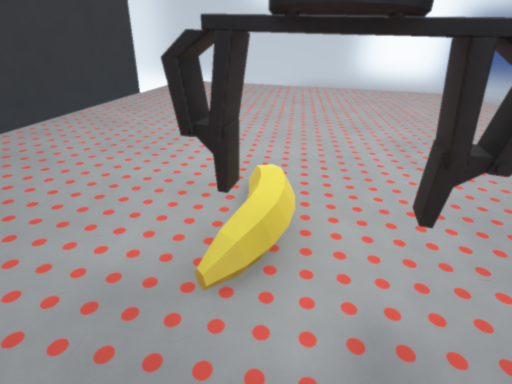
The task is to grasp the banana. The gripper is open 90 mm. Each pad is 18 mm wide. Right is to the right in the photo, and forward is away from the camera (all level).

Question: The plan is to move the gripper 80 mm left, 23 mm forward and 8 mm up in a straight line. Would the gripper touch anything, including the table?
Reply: No.
